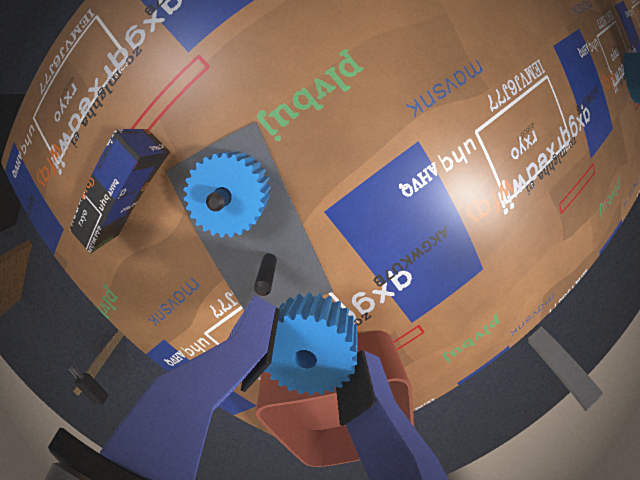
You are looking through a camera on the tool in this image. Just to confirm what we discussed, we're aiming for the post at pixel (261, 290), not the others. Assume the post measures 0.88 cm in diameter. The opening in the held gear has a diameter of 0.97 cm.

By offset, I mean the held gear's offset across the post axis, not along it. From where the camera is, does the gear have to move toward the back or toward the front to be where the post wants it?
front

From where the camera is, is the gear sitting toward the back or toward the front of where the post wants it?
back

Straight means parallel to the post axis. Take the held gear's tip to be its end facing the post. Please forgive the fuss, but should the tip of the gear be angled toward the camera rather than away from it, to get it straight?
Yes

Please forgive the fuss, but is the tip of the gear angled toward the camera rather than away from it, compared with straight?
No

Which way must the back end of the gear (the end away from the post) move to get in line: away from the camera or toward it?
Away from the camera

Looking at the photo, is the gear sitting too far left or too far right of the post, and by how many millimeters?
Too far right, 26.8 mm

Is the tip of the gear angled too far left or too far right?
Too far right
